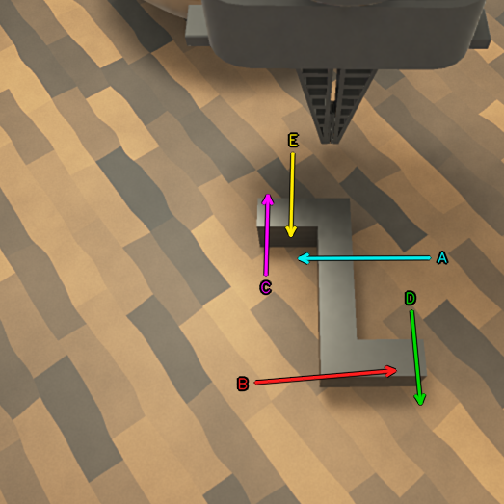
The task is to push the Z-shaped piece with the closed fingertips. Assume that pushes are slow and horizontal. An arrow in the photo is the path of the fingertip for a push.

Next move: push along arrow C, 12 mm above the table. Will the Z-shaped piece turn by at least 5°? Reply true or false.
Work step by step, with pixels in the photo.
The push goes from [265, 274] to [267, 195].
In the photo, it goes mostly up.
The center of mass is at [335, 289].
The push's line passes left of the center of mass.
Pushing up, left of the center of mass, turns it clockwise.
Answer: true
